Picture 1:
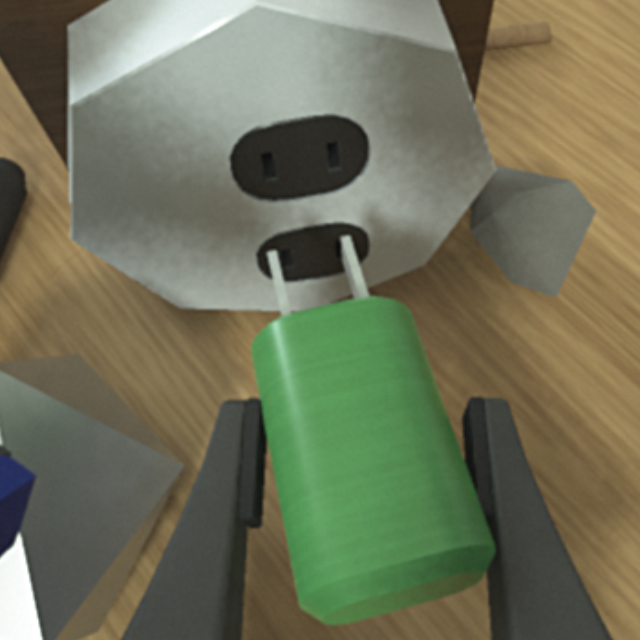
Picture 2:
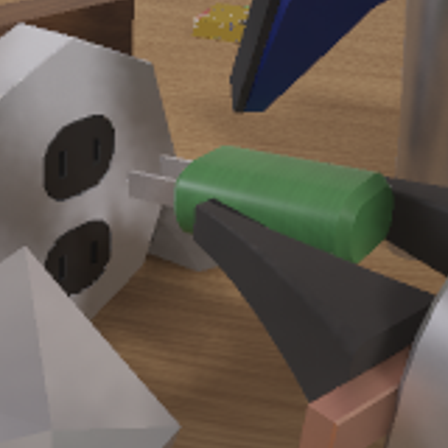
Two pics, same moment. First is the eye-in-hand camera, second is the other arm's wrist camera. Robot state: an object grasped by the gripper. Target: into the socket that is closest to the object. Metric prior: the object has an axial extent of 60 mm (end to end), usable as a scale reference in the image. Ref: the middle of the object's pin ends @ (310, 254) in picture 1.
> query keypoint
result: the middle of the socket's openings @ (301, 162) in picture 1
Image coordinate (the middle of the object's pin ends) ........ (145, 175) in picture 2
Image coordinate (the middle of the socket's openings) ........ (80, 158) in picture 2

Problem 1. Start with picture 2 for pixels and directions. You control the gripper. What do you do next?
Swing the object's back end 7.0° down in the image, pivoting on its tip. Shift the object 1.9 mm down in the image and 3.6 mm away from the camera. Then guide it straight in.

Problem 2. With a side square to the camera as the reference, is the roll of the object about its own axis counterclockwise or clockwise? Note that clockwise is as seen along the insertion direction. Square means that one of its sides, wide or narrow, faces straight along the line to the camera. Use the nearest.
counterclockwise
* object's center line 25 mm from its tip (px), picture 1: (342, 374)
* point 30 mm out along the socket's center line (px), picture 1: (329, 292)
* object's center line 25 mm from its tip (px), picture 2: (233, 194)
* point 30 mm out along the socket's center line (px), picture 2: (169, 193)
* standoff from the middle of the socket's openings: 24.0 mm
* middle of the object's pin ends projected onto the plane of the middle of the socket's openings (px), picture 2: (74, 147)
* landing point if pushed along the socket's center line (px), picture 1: (288, 150)

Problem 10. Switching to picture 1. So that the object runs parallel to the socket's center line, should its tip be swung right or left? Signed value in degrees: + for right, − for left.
2.7

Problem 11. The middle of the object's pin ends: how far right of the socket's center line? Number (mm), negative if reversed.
-2.0

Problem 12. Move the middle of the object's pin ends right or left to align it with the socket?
right

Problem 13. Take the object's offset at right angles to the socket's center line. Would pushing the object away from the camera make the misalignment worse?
No
